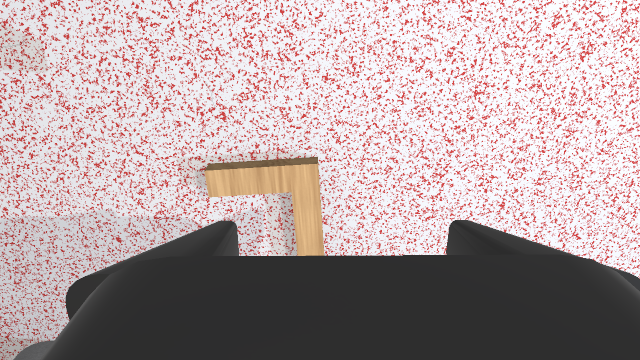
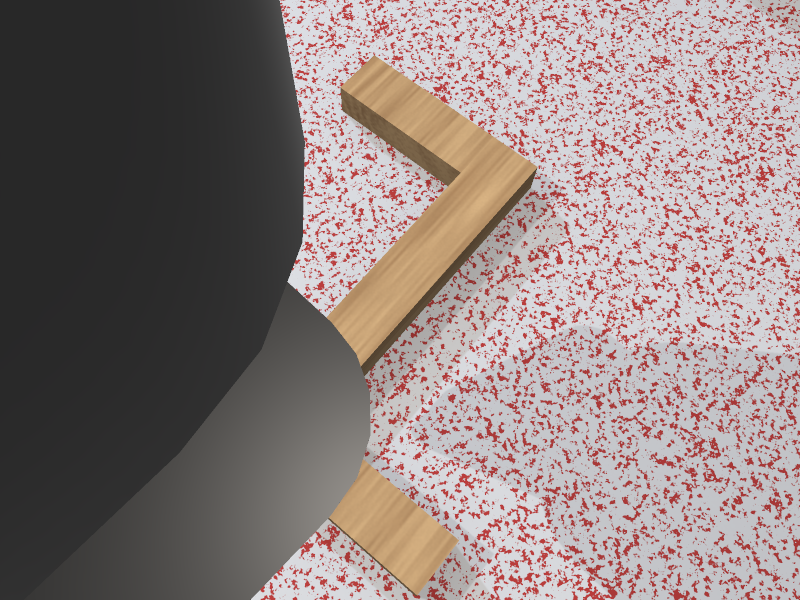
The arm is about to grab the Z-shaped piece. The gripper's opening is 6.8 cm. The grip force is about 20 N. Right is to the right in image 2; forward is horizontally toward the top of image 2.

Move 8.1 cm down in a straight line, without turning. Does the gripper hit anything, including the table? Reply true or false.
false
